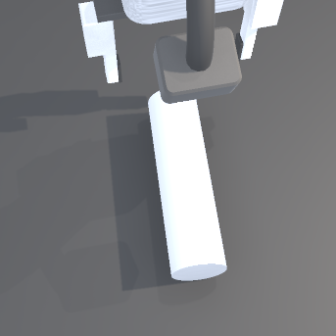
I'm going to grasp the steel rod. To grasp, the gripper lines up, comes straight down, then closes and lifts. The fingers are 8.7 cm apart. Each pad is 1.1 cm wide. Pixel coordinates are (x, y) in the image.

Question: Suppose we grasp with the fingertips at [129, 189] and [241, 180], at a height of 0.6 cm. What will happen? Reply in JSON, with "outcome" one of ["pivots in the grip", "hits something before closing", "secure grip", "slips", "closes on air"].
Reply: {"outcome": "secure grip"}
